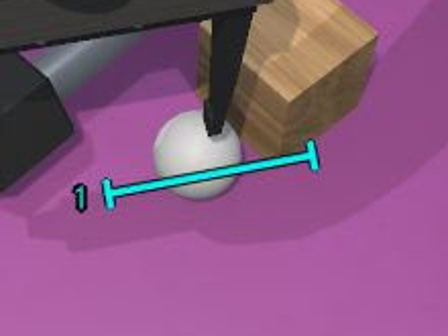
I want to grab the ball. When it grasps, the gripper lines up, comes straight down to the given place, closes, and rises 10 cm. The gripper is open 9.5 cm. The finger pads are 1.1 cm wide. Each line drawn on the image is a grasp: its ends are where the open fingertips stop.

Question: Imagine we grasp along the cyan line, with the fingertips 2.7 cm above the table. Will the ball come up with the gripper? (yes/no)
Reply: no
